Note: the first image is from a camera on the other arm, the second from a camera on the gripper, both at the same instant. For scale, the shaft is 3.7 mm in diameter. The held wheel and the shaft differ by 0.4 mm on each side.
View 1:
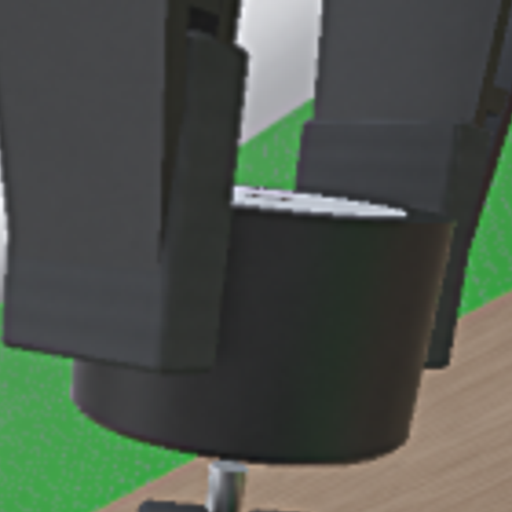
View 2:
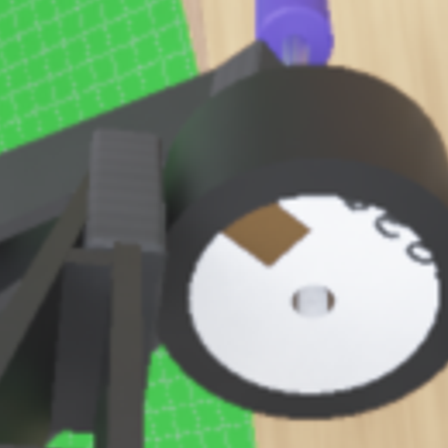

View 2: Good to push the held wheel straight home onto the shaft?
Yes. It's lined up and straight, so guide it straight on.
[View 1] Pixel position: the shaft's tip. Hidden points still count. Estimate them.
[229, 466]
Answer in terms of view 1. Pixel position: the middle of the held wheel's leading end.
[236, 418]
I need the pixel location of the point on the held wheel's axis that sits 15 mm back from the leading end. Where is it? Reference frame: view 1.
[260, 254]
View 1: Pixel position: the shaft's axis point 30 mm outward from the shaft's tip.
[279, 130]
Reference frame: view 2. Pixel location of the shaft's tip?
[303, 171]
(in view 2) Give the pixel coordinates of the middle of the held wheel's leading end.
[305, 192]
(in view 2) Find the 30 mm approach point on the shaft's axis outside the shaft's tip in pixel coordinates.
[315, 337]
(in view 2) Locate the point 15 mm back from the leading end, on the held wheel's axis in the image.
[311, 272]
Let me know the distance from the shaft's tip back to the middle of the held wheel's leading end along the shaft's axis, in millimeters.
4.8 mm
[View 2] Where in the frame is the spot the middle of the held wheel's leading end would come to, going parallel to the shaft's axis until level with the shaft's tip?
[304, 170]
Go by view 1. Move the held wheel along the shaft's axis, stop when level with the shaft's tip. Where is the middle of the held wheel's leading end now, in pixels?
[229, 466]
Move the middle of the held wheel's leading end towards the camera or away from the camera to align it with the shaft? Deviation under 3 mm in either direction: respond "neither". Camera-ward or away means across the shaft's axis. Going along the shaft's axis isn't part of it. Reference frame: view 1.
neither
